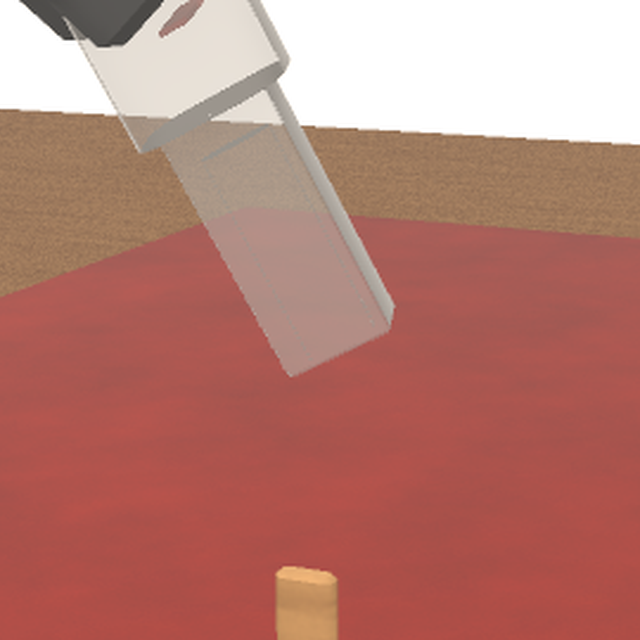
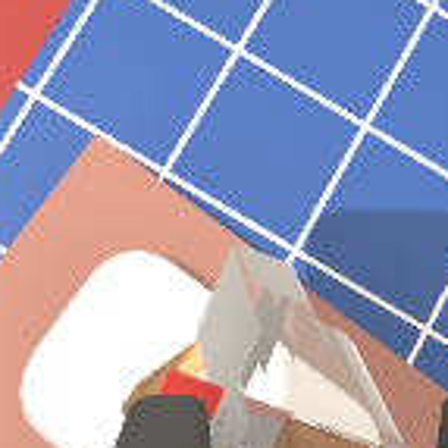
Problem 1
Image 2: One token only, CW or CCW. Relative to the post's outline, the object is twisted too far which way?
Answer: CCW
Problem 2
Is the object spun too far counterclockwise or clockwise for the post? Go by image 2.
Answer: Counterclockwise
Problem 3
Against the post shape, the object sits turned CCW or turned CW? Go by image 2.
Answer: CCW
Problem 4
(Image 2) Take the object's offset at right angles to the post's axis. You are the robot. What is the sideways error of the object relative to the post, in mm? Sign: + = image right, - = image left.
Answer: +1 mm
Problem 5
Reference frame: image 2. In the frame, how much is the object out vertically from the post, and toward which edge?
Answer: 3 mm, toward the top edge
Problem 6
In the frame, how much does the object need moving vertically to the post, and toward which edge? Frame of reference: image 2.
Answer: 3 mm, toward the bottom edge
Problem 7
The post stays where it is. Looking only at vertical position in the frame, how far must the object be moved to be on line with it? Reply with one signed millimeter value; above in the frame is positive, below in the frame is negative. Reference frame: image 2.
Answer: -3 mm
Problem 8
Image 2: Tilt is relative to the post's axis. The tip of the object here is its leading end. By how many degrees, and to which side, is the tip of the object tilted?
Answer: 4° to the right
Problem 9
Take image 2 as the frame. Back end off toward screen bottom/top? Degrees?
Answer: Toward screen bottom, 27°
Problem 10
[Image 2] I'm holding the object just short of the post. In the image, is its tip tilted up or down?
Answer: Up
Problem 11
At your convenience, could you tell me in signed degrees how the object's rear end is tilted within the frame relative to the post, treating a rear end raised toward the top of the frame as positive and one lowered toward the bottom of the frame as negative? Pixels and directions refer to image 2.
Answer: -27°
